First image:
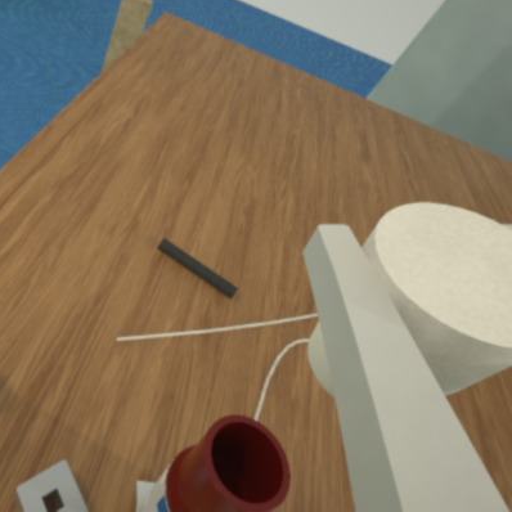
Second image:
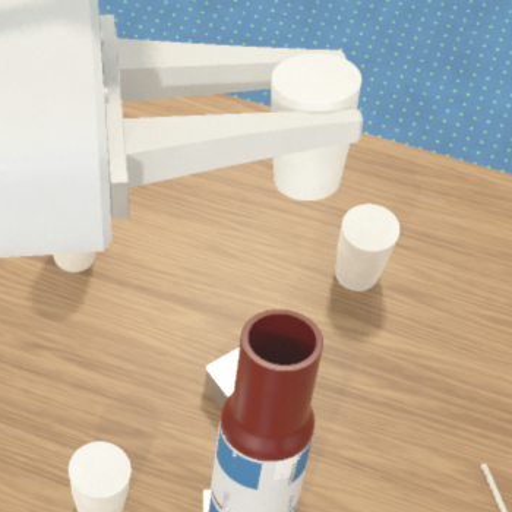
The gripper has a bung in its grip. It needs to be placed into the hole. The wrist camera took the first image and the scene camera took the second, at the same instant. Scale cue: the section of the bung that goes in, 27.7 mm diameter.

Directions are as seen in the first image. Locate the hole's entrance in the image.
(246, 460)
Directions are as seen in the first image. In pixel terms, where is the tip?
(357, 365)
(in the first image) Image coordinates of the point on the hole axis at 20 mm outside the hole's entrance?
(265, 444)
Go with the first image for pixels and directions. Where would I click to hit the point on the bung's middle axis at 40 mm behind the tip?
(460, 273)
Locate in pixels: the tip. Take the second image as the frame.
(307, 180)
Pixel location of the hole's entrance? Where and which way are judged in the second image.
(282, 339)
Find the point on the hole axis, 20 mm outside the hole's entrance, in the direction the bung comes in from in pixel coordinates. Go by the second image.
(288, 306)
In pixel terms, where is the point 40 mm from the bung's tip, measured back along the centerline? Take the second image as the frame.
(315, 84)
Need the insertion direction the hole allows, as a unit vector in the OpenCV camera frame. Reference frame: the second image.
[0.03, 0.59, 0.81]
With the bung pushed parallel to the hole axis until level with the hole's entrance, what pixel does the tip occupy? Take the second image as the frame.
(279, 336)
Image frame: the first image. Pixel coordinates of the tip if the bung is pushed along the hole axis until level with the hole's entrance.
(243, 462)
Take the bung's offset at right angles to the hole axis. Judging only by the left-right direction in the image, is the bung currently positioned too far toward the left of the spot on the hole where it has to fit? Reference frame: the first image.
Yes
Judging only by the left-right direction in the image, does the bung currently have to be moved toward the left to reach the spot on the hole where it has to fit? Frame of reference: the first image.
No
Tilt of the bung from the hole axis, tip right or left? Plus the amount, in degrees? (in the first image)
right, 5 degrees
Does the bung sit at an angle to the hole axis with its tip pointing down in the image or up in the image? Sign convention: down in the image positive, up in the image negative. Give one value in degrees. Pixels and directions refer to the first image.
-3
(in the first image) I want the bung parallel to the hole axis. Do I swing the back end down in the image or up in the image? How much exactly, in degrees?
up, 3 degrees
